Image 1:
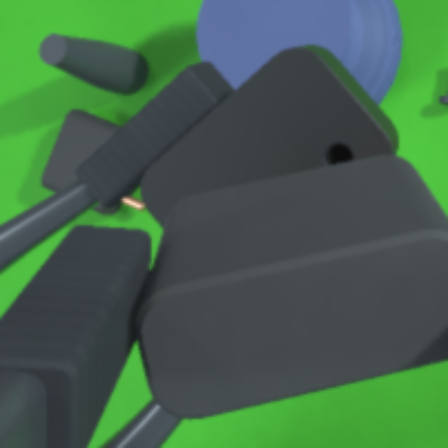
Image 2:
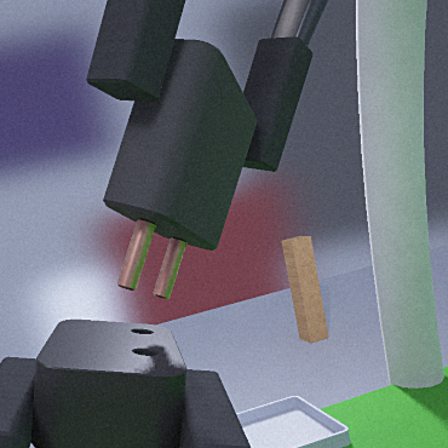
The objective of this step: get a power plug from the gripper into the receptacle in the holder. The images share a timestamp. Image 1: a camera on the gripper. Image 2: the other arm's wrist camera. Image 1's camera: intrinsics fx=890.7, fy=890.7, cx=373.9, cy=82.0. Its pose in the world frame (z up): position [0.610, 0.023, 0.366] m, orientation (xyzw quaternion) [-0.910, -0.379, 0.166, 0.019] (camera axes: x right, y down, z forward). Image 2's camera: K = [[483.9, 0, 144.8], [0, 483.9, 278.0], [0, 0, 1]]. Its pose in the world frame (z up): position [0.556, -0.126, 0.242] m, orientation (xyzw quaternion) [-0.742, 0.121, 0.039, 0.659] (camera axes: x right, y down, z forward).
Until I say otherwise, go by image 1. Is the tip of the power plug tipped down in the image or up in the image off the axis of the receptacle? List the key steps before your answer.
Tip at [294, 194]
50 mm back along its center line: [312, 321]
If it were straight, that would be at [213, 279]
The difference has a component of 43.3 px down in the image
At about 8.51 px/mm, that's 43.3 / 8.51 = 5.1 mm
Its back end leans asin(5.1 / 50) = 6° that way, so its tip points up in the image
Answer: Up
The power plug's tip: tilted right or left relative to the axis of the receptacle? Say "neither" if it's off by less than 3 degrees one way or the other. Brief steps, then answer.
Tip at [294, 194]
50 mm back along its center line: [312, 321]
If it were straight, that would be at [213, 279]
The difference has a component of 96.5 px right
At about 8.55 px/mm, that's 96.5 / 8.55 = 11.3 mm
Its back end leans asin(11.3 / 50) = 13° that way, so its tip points left
Answer: Left
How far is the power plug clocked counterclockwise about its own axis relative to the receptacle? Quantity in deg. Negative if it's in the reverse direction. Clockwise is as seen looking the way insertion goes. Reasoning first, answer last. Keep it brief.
Across its tip, its midline runs from [226, 208] to [360, 180]
Matched to the receptacle, that would run from [243, 239] to [344, 149]
So it's rolled about 31° clockwise
Answer: -31
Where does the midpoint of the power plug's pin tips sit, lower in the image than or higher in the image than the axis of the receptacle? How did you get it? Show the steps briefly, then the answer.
Tip at [294, 194], receptacle at [300, 191]
Gap along the axis ≈ 11.0 mm
Pushed straight in, it lands at [305, 182]
Its miss has a component of 8.9 px up in the image
Scale that way ≈ 5.41 px/mm
Offset = 8.9 / 5.41 = 1.6 mm
Answer: Higher
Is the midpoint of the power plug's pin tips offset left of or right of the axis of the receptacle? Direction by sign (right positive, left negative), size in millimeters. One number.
0.9
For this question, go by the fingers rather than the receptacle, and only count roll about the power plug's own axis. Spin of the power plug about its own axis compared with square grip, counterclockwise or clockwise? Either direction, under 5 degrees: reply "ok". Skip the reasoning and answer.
Counterclockwise
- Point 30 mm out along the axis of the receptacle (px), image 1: [264, 229]
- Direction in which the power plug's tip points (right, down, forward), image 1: [-0.13, -0.17, 0.98]
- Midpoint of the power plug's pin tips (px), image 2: [144, 293]
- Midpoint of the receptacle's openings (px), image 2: [143, 340]
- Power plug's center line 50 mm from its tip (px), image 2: [208, 91]
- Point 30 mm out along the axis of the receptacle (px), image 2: [154, 212]
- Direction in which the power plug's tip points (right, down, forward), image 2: [-0.30, 0.95, 0.00]
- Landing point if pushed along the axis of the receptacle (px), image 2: [140, 338]
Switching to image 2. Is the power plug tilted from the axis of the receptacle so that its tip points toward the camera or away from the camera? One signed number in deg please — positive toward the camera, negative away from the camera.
7
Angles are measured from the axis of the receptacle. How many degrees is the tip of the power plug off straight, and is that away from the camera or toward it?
7°, toward the camera
